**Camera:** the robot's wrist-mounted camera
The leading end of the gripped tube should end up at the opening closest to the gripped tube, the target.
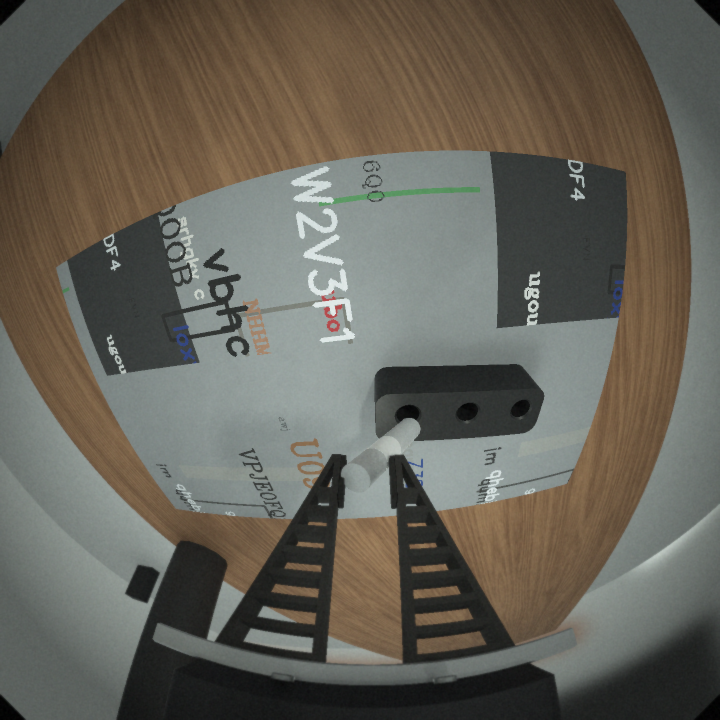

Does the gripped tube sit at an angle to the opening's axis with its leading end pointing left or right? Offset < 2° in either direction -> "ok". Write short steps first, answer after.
Leading end at (410, 427)
50 mm back along its center line: (367, 467)
If it were straight, that would be at (423, 509)
The difference has a component of 47.5 px left
At about 2.71 px/mm, that's 47.5 / 2.71 = 17.5 mm
Its tail end leans asin(17.5 / 50) = 20° that way, so its leading end points right
Answer: right
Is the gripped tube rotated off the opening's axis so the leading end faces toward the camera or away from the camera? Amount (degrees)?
away, 26°
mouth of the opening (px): (408, 415)
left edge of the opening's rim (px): (396, 417)
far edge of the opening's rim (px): (409, 424)
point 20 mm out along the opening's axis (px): (412, 440)
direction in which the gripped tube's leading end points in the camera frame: [0.45, -0.09, 0.89]
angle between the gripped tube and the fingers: 34°
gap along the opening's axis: 10.1 mm
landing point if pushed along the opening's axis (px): (408, 415)
